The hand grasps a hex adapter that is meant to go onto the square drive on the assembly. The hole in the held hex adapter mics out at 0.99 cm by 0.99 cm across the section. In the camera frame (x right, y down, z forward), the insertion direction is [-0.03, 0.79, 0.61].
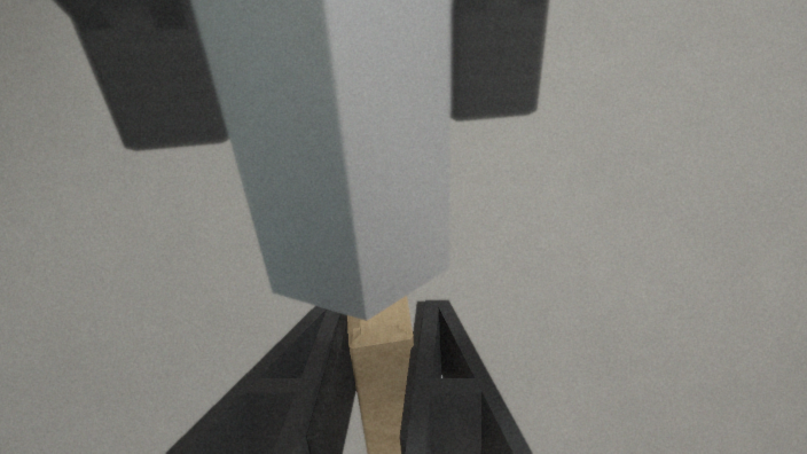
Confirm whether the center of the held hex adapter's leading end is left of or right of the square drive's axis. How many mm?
left, 1 mm
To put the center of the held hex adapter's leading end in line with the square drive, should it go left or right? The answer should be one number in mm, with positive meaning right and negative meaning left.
1
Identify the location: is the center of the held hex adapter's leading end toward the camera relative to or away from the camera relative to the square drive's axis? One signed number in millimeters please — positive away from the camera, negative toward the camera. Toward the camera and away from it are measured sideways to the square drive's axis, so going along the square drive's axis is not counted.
-10
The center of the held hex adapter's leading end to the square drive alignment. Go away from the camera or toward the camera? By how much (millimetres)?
away, 10 mm
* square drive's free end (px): (378,309)
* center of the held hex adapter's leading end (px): (360,246)
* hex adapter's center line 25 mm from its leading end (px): (335,44)
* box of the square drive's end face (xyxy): [351, 286, 406, 334]
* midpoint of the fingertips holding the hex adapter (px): (343,112)
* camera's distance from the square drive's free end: 9.2 cm
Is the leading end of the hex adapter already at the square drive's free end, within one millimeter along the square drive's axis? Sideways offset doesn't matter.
no
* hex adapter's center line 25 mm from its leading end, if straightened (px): (335,44)
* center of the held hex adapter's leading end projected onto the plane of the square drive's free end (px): (375,366)
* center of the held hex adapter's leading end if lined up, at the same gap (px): (364,191)
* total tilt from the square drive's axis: 0 degrees
